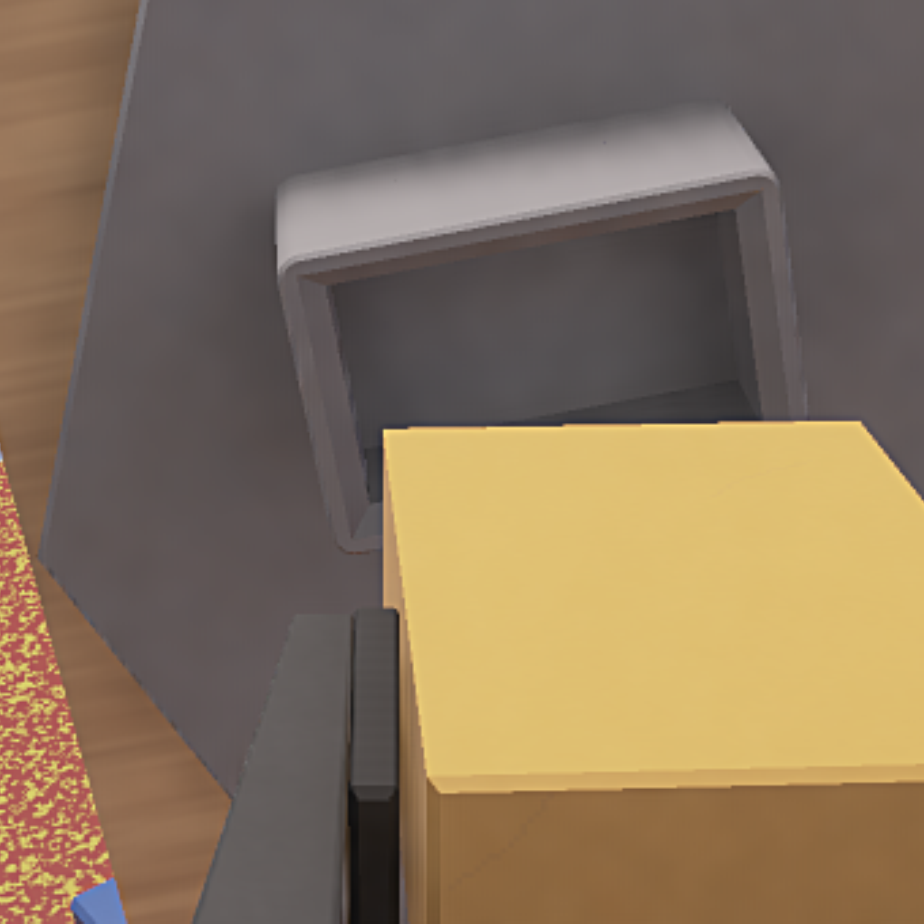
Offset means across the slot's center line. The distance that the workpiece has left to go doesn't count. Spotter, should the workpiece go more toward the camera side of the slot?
No
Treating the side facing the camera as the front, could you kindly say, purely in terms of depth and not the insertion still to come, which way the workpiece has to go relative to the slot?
Toward the back
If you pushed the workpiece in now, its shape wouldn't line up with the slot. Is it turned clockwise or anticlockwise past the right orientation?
It's turned clockwise past it.
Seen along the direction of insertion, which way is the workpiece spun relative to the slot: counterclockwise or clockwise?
It's spun clockwise.
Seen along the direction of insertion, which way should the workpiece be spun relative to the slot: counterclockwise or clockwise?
It should be spun counterclockwise.
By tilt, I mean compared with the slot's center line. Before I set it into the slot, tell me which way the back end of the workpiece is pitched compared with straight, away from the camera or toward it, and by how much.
Toward the camera by 7°
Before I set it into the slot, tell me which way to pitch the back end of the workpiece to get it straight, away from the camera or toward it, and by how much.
Away from the camera by 7°
